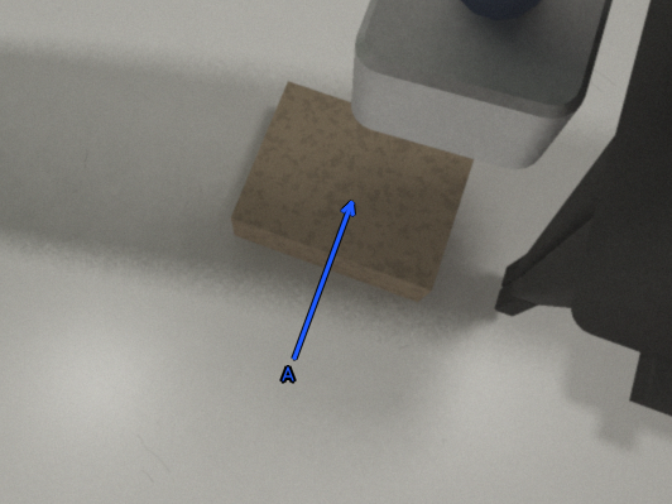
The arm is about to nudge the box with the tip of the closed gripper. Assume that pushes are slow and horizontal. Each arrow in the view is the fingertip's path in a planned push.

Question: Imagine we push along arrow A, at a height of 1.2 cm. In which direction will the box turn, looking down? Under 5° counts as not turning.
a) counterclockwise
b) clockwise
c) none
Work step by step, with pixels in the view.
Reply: The push goes from (294, 358) to (351, 203).
In the view, it goes mostly up.
The center of mass is at (352, 191).
The push's line passes through the center of mass.
Pushing up, through the center of mass, slides it with almost no turn.
Answer: c
